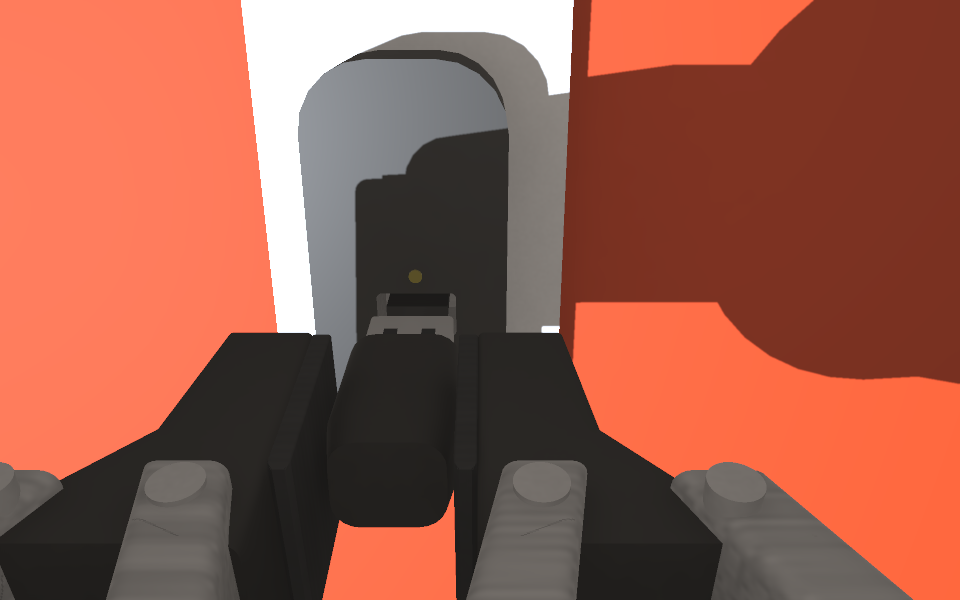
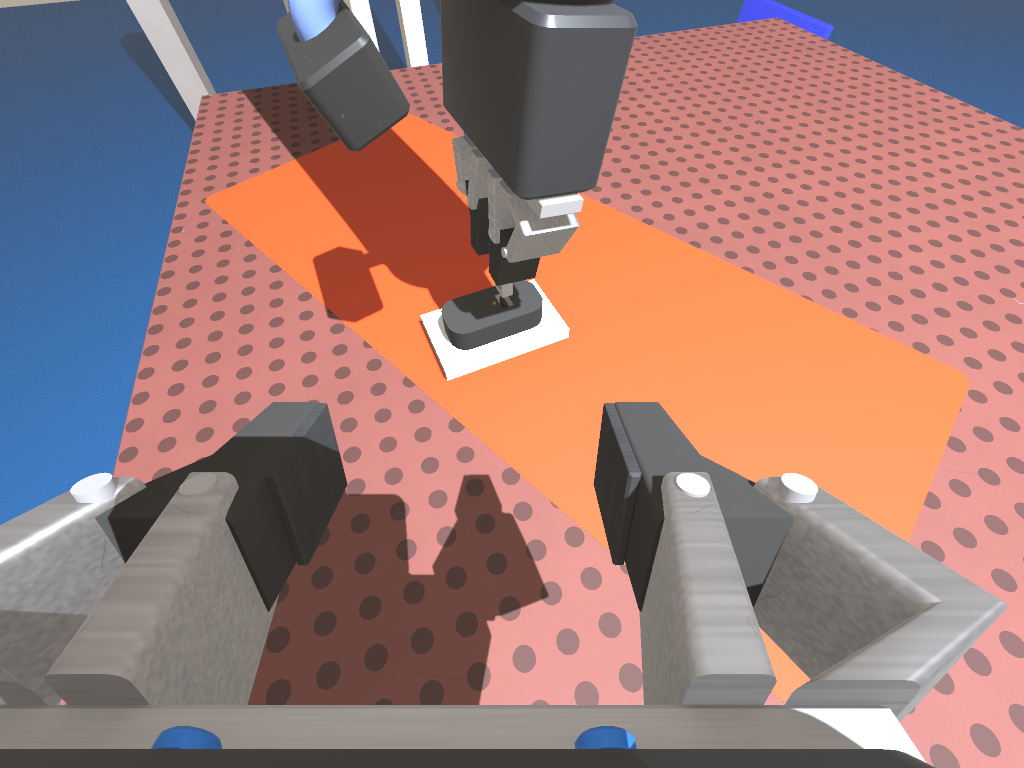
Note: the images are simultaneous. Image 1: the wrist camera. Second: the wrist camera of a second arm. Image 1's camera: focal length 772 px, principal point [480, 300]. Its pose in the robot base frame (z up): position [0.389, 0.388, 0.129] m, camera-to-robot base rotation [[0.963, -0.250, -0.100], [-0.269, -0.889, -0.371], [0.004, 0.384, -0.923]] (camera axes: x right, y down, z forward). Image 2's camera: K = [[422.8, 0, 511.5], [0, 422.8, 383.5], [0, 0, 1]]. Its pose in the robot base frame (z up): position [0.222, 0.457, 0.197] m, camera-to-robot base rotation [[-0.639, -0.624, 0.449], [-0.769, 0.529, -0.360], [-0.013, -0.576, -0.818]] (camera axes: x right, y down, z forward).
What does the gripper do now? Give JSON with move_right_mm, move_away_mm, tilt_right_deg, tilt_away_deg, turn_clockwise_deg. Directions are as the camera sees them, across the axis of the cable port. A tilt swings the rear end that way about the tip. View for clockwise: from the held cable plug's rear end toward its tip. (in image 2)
{"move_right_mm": -0.1, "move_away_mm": 0.0, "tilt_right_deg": 0, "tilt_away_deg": 0, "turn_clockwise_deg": 0}
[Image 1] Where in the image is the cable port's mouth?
[416, 314]
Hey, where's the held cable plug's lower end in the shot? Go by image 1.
[413, 337]
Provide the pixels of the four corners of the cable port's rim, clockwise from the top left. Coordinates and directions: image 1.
[376, 293], [455, 293], [456, 335], [378, 335]
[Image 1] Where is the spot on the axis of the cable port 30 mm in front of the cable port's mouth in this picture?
[398, 418]
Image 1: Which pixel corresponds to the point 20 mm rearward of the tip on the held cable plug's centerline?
[400, 409]
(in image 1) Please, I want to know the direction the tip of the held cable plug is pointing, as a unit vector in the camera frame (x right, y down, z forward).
[-0.01, -0.38, 0.92]
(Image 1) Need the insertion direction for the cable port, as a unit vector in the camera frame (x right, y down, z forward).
[0.00, -0.38, 0.92]
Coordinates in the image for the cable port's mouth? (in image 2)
[504, 300]
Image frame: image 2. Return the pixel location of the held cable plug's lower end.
[503, 290]
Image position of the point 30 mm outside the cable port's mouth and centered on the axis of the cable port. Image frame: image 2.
[502, 258]
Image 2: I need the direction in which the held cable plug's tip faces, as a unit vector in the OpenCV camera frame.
[0.01, 0.58, 0.82]
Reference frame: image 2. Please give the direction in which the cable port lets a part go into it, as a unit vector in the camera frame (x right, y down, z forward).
[0.01, 0.58, 0.82]
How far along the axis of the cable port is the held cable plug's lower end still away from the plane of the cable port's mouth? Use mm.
8 mm
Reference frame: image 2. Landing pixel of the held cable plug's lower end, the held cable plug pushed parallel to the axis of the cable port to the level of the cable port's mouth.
[504, 300]
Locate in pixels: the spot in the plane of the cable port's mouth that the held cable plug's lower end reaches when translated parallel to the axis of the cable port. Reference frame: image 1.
[416, 315]
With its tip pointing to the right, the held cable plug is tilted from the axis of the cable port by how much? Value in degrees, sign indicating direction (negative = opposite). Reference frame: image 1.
0
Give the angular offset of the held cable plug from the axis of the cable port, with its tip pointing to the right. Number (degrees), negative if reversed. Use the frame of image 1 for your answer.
0
